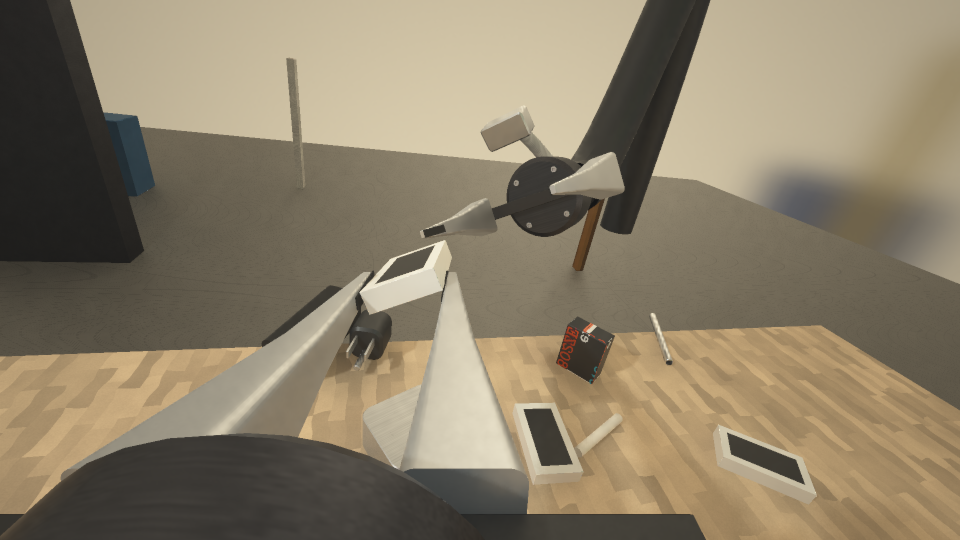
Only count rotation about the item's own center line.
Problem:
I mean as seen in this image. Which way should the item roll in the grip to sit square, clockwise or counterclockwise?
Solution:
Clockwise
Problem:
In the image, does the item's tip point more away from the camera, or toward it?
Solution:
Away
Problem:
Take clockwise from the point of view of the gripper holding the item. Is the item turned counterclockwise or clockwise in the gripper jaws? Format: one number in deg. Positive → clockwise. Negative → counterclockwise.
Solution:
-19
